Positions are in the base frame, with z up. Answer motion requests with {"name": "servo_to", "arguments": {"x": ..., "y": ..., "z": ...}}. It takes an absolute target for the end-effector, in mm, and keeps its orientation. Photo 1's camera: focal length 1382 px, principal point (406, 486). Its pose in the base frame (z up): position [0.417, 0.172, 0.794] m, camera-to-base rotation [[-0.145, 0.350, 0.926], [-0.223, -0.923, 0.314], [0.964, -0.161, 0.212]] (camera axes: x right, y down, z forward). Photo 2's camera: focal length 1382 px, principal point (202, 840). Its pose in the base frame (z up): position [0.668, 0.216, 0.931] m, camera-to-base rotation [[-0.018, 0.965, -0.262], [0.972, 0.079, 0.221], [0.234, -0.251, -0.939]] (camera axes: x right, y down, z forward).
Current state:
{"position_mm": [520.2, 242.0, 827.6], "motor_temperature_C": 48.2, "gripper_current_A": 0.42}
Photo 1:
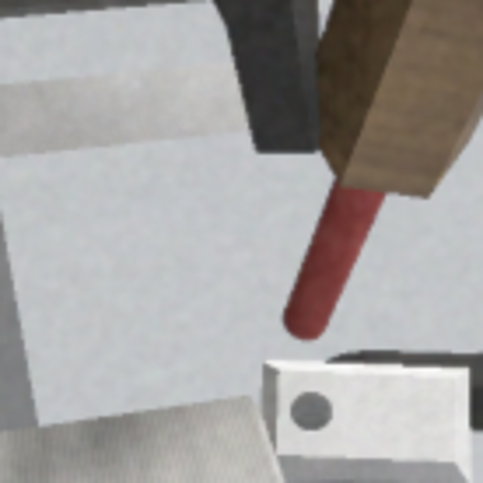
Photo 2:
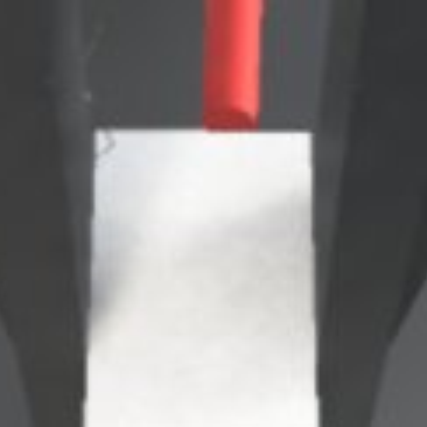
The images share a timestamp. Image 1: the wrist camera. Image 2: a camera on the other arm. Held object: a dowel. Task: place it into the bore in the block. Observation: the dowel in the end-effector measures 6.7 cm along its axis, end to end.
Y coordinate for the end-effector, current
242.0 mm

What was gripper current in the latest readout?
0.42 A

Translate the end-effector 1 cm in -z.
{"name": "servo_to", "arguments": {"x": 520.2, "y": 242.0, "z": 817.6}}

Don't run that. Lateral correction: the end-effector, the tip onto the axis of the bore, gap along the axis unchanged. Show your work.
Now at [520.2, 242.0, 827.6]
Move by [-0.1, -2.6, 1.0]
x: 520.2 - 0.1 = 520.1
y: 242.0 - 2.6 = 239.4
z: 827.6 + 1.0 = 828.6
So: {"name": "servo_to", "arguments": {"x": 520.1, "y": 239.4, "z": 828.6}}
